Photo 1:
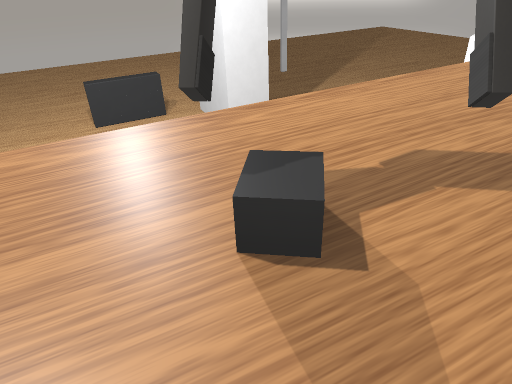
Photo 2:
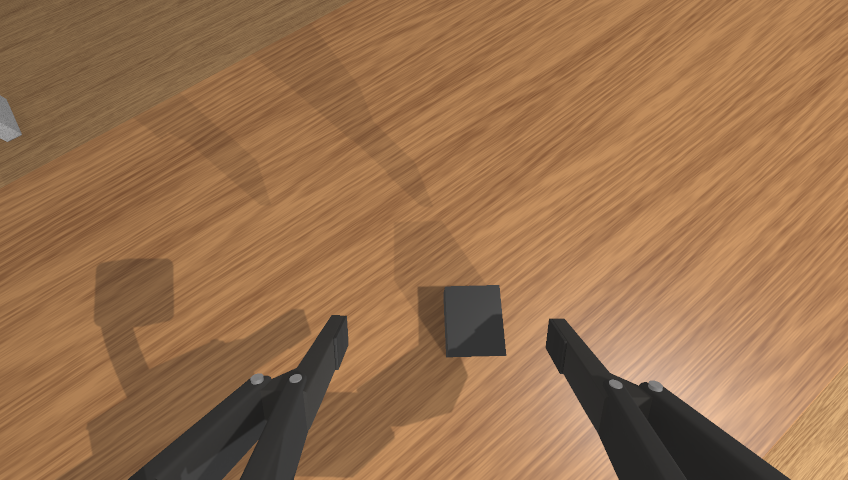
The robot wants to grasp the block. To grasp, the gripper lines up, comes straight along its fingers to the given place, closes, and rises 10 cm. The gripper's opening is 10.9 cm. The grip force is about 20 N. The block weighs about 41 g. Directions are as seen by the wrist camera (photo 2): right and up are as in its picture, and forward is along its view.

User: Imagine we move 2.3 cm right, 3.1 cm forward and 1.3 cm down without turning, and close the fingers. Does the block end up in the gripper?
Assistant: Yes

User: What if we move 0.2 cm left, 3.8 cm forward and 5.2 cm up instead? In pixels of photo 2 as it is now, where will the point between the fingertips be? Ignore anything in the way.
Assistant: (439, 236)

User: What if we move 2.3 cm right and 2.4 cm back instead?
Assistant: (498, 345)

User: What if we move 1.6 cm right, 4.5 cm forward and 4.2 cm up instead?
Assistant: (465, 252)

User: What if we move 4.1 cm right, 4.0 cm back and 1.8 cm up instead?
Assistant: (548, 315)

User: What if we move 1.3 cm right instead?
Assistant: (470, 331)

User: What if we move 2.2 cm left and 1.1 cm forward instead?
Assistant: (408, 326)

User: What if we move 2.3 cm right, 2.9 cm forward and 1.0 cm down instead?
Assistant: (480, 335)
